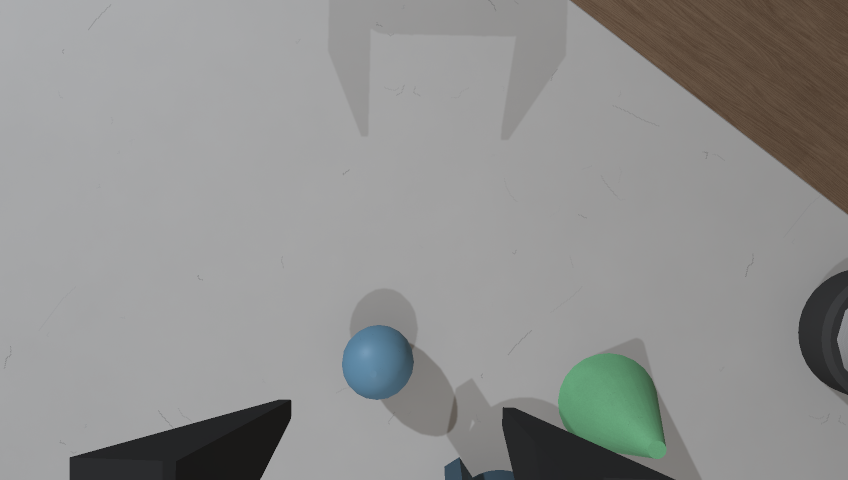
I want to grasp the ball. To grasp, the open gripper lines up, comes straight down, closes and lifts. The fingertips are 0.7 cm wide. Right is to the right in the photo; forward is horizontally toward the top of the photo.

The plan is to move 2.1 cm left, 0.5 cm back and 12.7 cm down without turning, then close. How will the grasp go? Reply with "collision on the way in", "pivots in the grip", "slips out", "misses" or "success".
slips out

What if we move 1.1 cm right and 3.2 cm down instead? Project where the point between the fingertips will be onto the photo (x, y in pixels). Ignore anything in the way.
(428, 379)

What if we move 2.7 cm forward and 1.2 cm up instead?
(393, 342)

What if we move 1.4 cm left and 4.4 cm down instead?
(372, 369)
